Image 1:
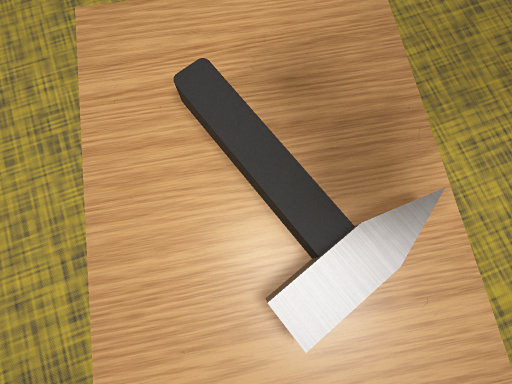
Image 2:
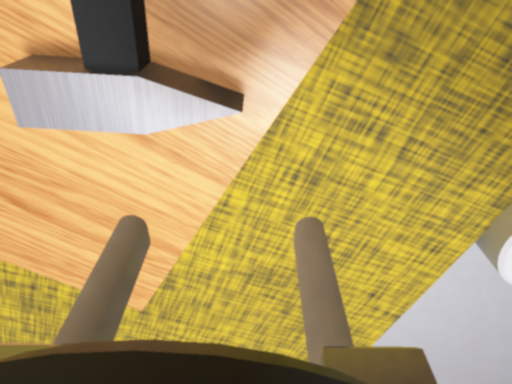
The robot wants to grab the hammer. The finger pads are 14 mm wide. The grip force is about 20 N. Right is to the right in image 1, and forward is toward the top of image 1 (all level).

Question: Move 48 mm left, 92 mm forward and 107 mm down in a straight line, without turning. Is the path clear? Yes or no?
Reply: Yes
